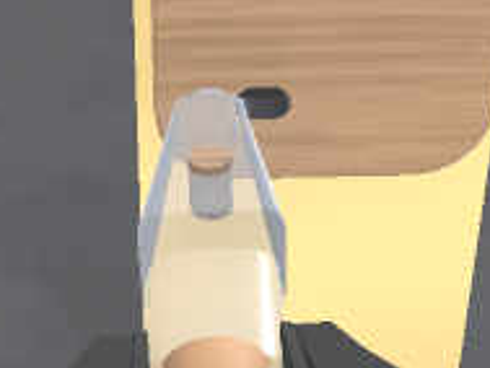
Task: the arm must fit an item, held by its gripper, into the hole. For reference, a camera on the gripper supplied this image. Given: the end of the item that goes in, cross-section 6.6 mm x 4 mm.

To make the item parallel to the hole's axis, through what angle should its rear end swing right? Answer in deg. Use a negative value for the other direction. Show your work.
Tip at [208, 98]
50 mm back along its center line: [215, 346]
If it were straight, that would be at [233, 338]
The difference has a component of 18.6 px left
At about 10.03 px/mm, that's 18.6 / 10.03 = 1.9 mm
Its rear end leans asin(1.9 / 50) = 2° that way, so its tip points right
Answer: 2

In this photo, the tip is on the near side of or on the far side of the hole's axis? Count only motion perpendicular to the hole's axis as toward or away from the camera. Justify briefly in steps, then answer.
Tip at [208, 98], hole at [263, 103]
Gap along the axis ≈ 5.5 mm
Pushed straight in, it lands at [206, 78]
Its miss has a component of 32.3 px to the near side
Scale that way ≈ 6.56 px/mm
Offset = 32.3 / 6.56 = 4.9 mm
Answer: Near side

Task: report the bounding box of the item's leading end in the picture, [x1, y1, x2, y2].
[192, 89, 224, 107]

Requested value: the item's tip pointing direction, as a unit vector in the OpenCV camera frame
[-0.04, -0.59, 0.80]

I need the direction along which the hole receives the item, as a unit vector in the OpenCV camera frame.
[-0.08, -0.58, 0.81]

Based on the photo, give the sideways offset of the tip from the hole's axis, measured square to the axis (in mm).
8.7
